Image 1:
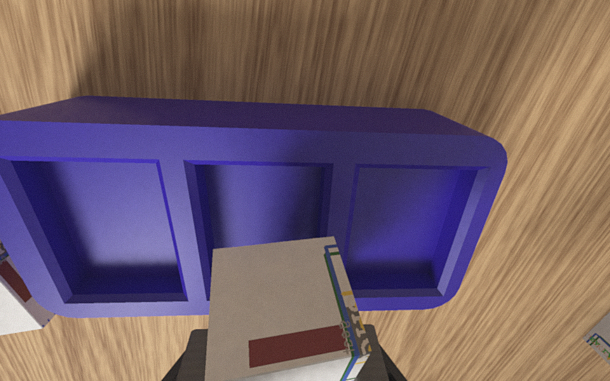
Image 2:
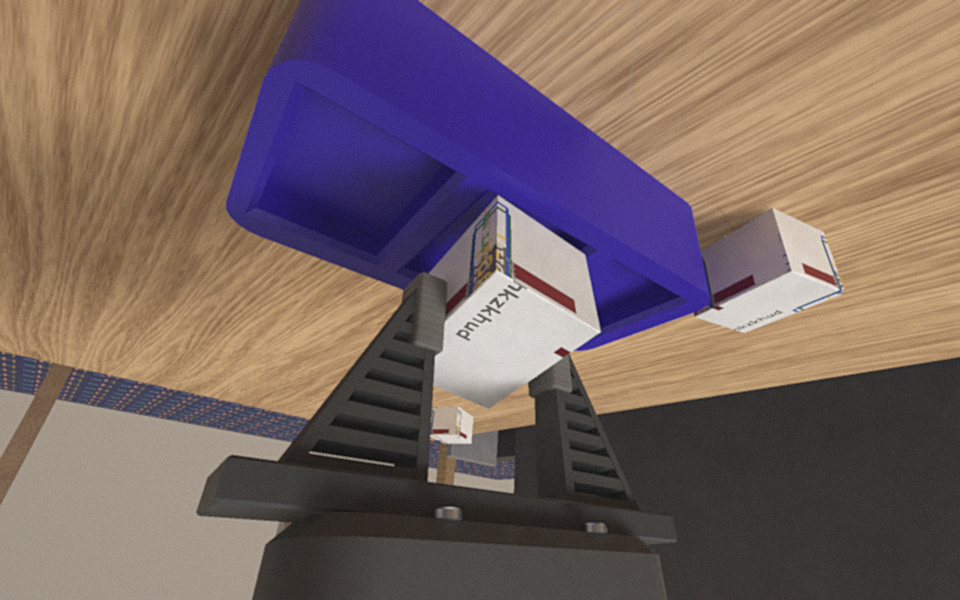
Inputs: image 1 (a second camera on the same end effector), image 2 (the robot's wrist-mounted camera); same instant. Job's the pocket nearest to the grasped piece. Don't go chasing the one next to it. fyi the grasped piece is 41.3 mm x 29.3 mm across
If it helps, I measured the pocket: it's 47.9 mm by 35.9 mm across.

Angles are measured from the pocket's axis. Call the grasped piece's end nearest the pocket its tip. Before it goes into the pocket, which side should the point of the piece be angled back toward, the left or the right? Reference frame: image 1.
It should be angled back toward the right.
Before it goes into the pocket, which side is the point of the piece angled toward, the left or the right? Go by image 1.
It's angled toward the left.
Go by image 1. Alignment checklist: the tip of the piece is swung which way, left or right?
left
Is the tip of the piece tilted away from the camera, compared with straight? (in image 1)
No
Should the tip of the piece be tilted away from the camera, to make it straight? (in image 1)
Yes
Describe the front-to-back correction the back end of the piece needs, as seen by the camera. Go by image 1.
Leaning toward the camera
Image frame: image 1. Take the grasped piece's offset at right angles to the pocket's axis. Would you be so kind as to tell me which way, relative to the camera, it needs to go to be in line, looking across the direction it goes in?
Toward the camera
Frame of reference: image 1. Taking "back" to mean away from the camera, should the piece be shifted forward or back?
forward
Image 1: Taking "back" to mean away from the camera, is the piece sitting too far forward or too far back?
too far back
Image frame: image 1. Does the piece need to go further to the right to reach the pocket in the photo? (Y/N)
N
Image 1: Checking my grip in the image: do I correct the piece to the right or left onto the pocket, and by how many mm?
Left, 5.2 mm
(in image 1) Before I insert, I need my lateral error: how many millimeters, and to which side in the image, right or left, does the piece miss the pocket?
5.2 mm, right
